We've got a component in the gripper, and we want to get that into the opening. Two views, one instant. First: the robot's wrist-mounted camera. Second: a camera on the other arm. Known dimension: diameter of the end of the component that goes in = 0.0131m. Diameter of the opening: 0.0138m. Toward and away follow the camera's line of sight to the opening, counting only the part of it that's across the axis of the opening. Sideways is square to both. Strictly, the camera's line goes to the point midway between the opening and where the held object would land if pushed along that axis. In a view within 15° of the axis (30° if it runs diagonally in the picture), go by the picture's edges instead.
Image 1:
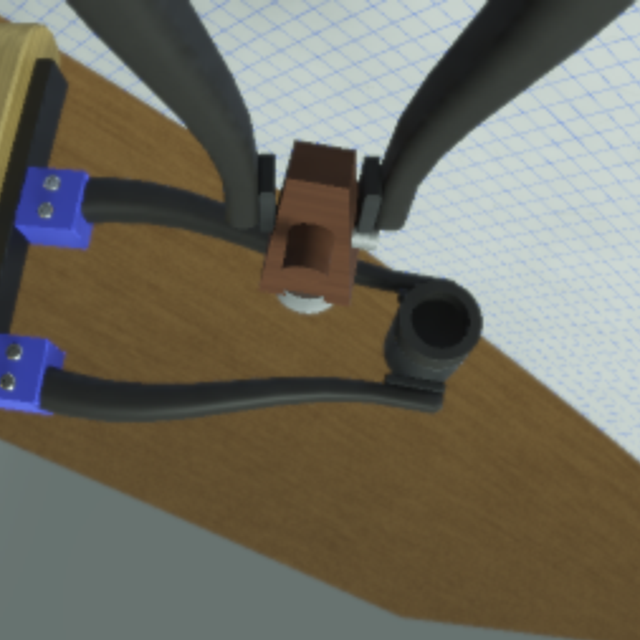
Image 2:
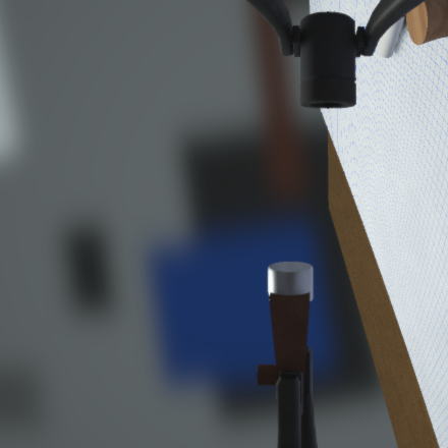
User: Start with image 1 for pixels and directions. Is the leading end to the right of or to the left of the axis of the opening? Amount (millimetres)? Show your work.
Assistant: Leading end at x=307, y=279, opening at x=440, y=319
Gap along the axis ≈ 50.7 mm
Pushed straight in, it lands at x=299, y=345
Its miss has a component of 122.5 px to the left
Scale that way ≈ 4.4 px/mm
Offset = 122.5 / 4.4 = 27.8 mm
Answer: 27.8 mm left
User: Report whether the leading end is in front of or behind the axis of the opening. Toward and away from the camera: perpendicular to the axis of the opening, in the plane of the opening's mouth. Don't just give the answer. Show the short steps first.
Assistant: Image 1: leading end at x=307, y=279, opening at x=440, y=319
Image 2: leading end at x=290, y=266, opening at x=328, y=105
Let g be the gap along the axis, d the offset away from image 1's camera, and s the offset to the right in image 1
s ≈ -27.8 mm
In image 1 it looks -6.2 mm out along the axis: 0.3 g + 0.94 d + 0.18 s = -6.2
In image 2 it looks 45.9 mm out along the axis: 0.99 g + 0.03 d + 0.13 s = 45.9
Solving: g = 50.5 mm, d = -17.4 mm
Answer: In front
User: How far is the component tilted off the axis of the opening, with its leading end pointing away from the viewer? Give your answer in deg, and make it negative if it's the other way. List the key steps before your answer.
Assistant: If it were straight, the component would be seen about 17° from end-on
It's seen about 17° from end-on
Its rear end leans 17 - 17 = 0°
Answer: 0
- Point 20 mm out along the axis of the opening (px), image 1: x=455, y=295
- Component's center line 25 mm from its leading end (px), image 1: x=313, y=233
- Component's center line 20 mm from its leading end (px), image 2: x=291, y=329
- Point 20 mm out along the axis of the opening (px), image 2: x=328, y=160
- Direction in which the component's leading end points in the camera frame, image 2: [0.00, -1.00, -0.09]
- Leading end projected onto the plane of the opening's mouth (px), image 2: x=289, y=90
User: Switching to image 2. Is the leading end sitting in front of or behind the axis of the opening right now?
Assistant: In front
